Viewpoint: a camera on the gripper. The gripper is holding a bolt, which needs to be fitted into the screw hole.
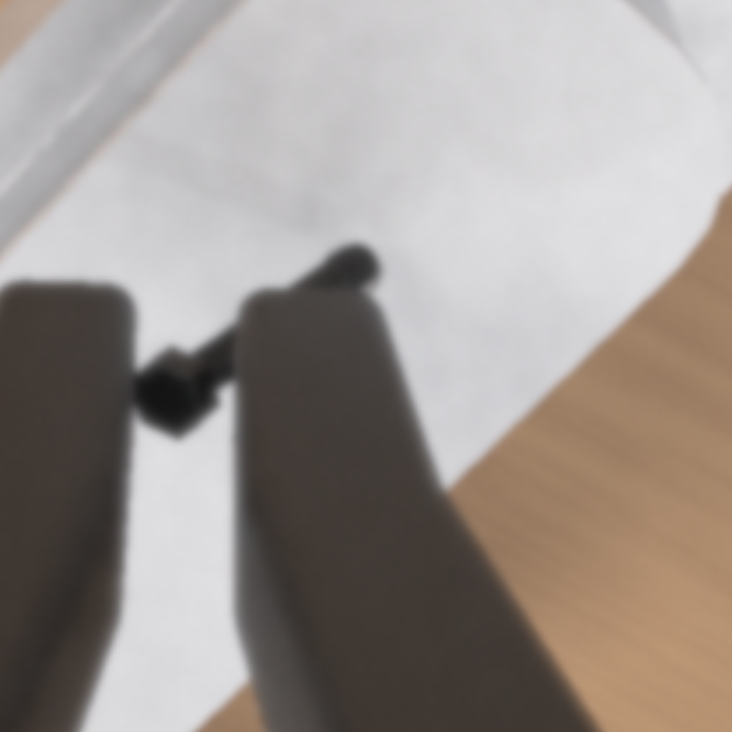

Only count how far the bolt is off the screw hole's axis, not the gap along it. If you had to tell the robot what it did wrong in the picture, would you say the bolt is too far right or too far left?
I'd say it's too far right.

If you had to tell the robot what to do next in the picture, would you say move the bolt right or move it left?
I'd say move it left.

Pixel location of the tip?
(360, 262)

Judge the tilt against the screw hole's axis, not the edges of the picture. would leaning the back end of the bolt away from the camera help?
yes

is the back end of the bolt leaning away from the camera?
no

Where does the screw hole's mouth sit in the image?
(351, 272)

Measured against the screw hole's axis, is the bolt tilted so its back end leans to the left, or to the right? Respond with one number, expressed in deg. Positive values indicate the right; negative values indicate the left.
-29

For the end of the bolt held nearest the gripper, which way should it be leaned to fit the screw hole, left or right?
right

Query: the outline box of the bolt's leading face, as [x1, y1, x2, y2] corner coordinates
[341, 241, 380, 283]

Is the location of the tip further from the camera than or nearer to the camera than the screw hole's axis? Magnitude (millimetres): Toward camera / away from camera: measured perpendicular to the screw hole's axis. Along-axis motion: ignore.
nearer, 2 mm

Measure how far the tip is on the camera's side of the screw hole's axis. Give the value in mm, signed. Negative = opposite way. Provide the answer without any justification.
2

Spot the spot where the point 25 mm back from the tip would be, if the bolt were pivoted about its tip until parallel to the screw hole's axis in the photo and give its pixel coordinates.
(381, 433)

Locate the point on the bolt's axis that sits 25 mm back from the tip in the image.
(167, 398)

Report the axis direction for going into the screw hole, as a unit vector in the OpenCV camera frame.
[0.02, -0.35, 0.94]

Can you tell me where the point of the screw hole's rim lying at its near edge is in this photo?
(347, 243)

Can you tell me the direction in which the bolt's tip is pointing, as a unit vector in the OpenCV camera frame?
[0.51, -0.28, 0.81]

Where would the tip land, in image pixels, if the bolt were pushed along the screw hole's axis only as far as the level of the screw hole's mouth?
(358, 242)

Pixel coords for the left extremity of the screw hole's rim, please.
(319, 276)

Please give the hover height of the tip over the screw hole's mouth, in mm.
3 mm
